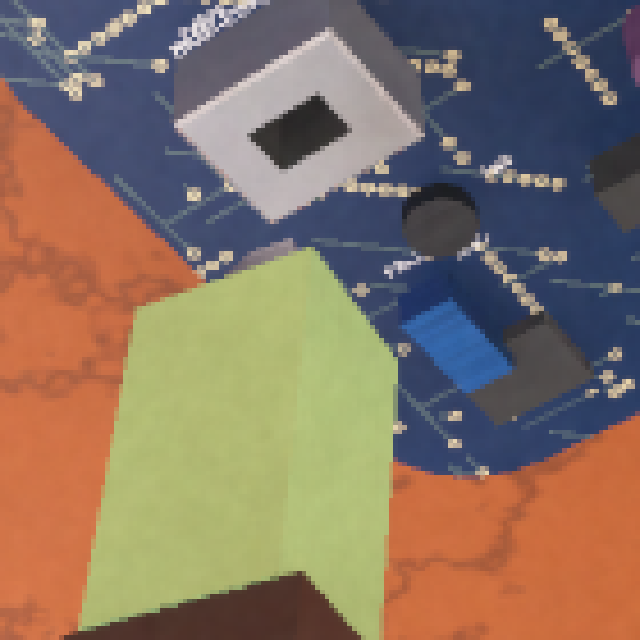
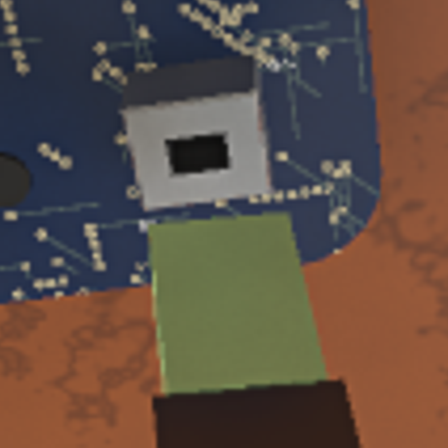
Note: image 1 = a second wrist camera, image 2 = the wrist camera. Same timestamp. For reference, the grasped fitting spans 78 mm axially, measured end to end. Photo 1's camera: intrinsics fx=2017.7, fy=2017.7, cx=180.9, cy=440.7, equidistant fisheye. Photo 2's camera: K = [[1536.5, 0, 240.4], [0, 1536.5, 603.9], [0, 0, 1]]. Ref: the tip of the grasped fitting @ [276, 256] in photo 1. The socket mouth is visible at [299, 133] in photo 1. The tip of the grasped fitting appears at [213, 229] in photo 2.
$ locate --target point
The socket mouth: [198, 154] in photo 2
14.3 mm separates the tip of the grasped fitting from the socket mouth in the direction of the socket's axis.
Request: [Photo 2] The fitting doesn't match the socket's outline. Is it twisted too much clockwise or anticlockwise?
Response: clockwise
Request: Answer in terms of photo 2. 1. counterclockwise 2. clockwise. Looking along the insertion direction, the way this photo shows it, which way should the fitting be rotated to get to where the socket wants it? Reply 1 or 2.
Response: 1
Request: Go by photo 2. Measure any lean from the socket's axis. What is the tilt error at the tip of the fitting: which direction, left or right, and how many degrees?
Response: Left, 6°
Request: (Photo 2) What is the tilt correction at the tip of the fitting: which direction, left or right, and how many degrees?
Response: Right, 6°
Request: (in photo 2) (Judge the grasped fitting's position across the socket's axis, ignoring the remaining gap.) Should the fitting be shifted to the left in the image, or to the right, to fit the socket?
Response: It should be shifted to the left.
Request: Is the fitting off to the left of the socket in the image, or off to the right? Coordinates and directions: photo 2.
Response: It's off to the right.
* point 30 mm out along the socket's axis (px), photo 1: [306, 404]
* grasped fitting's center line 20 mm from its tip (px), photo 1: [252, 466]
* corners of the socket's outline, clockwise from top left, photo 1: [246, 135], [317, 92], [352, 131], [281, 172]
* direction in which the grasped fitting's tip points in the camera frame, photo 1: [0.11, -0.76, 0.64]
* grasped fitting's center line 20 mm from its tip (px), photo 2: [232, 339]
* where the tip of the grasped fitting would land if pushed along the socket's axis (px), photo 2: [214, 159]
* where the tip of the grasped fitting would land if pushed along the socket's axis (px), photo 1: [275, 136]
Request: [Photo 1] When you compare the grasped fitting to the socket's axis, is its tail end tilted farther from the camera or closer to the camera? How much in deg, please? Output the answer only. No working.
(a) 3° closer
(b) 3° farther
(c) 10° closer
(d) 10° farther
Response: b
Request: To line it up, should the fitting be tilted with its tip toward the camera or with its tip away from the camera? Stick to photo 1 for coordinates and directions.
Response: Tilt it 3° with its tip away from the camera.
